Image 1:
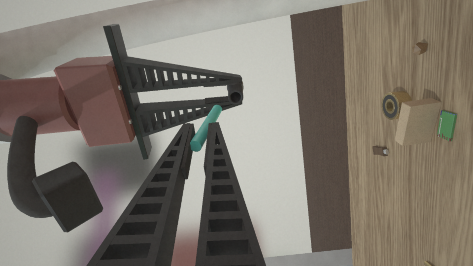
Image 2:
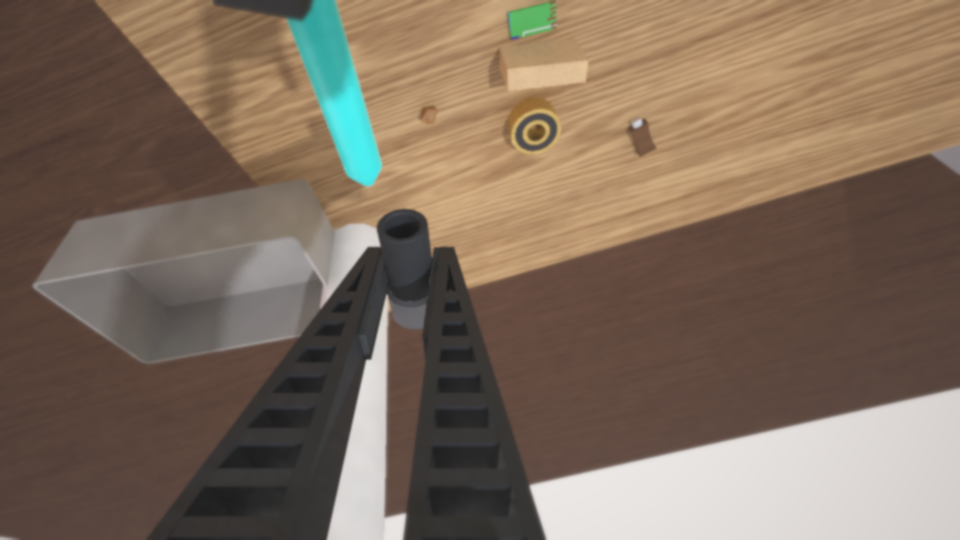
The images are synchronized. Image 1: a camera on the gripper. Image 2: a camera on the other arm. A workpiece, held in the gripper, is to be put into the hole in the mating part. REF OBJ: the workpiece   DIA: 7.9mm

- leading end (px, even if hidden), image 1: (218, 106)
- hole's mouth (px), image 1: (235, 97)
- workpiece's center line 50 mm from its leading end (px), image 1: (201, 136)
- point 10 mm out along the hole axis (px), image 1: (235, 101)
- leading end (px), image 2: (368, 181)
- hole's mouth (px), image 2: (402, 224)
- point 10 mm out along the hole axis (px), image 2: (397, 198)
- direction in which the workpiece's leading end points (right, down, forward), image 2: [0.01, 0.51, 0.86]
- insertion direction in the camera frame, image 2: [0.00, 0.66, 0.75]
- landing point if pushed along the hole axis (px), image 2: (387, 262)
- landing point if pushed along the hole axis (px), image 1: (220, 95)

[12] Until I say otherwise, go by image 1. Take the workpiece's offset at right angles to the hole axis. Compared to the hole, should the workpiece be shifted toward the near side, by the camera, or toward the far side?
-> Toward the far side, 1.1 mm.

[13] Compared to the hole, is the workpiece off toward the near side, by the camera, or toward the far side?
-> Toward the near side, 1.1 mm.

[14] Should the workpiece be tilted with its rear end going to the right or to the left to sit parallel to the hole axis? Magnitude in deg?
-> right, 10.5°

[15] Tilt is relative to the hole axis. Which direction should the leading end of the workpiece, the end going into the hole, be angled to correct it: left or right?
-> left
